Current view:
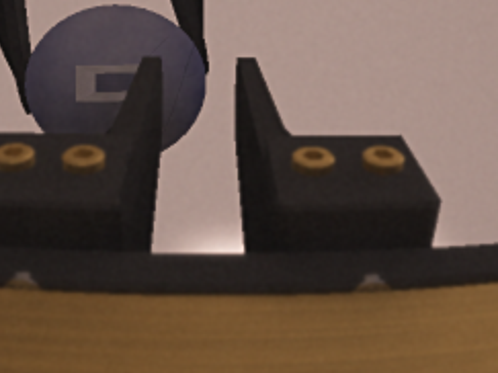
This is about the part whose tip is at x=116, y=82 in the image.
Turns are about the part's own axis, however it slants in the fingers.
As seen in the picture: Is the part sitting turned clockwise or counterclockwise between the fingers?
Clockwise

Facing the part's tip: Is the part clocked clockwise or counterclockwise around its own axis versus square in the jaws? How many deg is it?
Clockwise, 11°

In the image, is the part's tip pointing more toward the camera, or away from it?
Toward

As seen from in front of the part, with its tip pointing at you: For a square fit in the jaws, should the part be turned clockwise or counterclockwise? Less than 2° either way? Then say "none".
Counterclockwise
